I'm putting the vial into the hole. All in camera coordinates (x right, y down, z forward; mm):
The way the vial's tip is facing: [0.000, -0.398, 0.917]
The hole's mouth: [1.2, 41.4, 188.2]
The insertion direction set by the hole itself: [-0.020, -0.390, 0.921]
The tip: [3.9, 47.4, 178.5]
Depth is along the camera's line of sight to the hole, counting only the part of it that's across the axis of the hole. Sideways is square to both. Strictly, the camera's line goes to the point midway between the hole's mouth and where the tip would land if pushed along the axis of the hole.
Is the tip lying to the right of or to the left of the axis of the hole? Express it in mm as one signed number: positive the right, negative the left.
2.3
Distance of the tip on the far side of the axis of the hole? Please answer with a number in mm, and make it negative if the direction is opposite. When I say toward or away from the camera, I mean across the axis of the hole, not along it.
1.9
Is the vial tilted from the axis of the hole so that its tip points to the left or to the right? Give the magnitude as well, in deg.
right, 1°
